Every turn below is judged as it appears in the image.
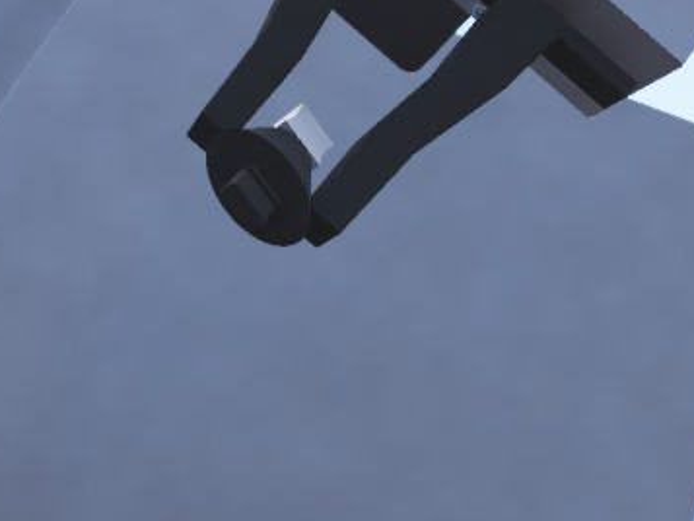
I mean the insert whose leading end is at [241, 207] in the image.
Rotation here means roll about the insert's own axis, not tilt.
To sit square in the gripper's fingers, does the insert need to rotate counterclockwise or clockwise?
counterclockwise
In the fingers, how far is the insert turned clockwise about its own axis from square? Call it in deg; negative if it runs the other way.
12
